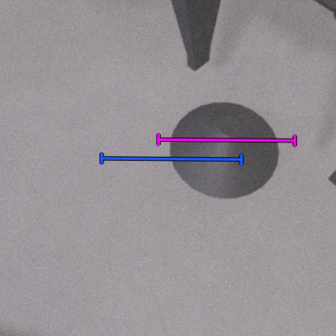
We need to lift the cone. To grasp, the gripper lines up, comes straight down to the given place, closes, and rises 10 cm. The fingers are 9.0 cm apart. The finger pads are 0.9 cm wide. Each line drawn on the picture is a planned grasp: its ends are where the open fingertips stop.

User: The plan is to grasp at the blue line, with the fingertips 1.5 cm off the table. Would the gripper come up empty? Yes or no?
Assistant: Yes
